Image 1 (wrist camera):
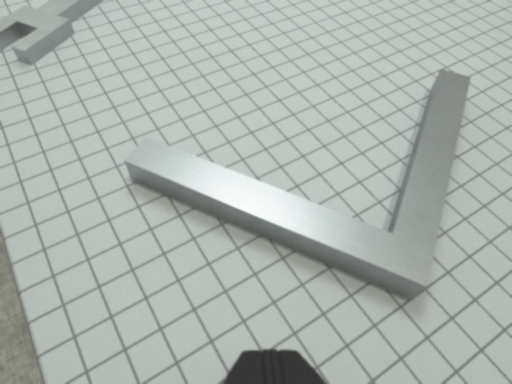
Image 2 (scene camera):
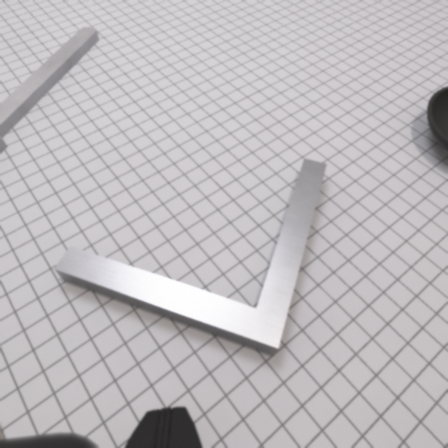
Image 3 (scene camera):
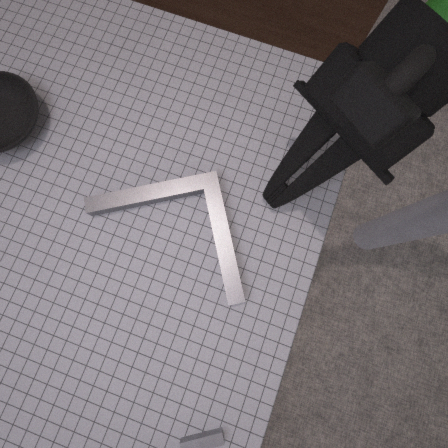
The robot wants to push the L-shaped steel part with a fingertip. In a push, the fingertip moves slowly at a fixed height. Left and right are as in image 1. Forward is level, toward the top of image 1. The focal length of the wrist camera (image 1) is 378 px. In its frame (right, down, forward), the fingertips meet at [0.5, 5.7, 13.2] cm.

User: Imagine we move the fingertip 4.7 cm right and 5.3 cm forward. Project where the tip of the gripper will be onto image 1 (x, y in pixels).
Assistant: [374, 227]

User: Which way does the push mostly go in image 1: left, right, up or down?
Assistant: up

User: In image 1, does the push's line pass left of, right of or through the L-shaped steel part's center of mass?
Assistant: Right of it

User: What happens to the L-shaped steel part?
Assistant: It slides, and turns counterclockwise by about 10° (seen from above).
